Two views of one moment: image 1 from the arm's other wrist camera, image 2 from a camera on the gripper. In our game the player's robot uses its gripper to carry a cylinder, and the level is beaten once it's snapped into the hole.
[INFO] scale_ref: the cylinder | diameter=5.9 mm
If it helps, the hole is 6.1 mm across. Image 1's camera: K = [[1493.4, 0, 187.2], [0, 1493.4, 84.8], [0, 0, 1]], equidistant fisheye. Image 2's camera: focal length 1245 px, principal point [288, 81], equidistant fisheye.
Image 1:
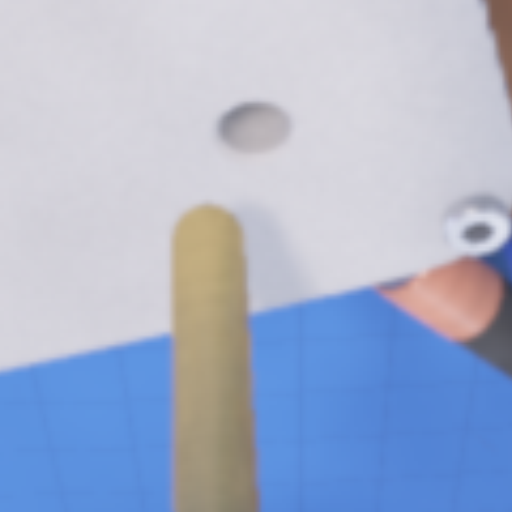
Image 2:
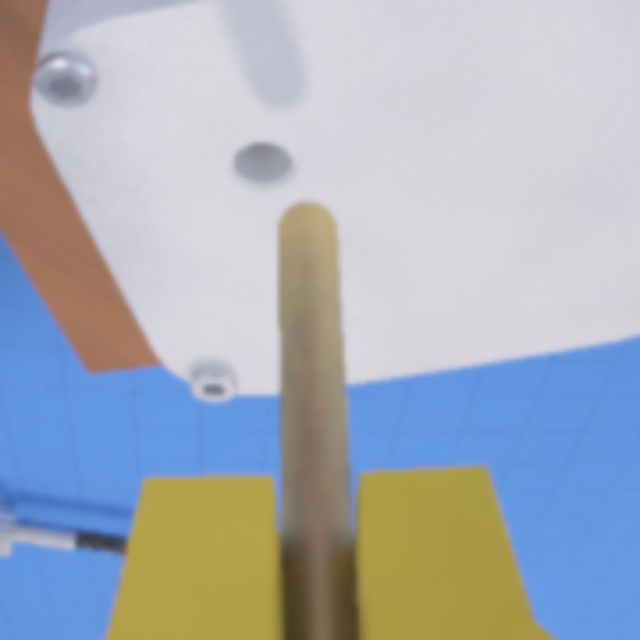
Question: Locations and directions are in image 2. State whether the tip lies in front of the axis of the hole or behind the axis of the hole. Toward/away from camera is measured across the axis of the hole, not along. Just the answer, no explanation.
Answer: in front
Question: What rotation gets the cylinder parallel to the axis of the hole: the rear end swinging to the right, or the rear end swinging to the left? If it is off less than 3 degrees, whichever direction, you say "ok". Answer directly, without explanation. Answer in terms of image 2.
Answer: ok
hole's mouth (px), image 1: [255, 133]
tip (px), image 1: [207, 213]
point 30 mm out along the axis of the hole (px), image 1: [276, 440]
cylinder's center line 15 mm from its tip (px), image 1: [212, 365]
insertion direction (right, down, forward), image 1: [-0.02, -0.68, 0.73]
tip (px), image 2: [306, 208]
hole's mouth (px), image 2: [262, 167]
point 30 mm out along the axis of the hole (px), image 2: [263, 419]
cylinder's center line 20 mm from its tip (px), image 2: [312, 380]
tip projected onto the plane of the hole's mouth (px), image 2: [304, 156]
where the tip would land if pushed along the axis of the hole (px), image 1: [205, 151]
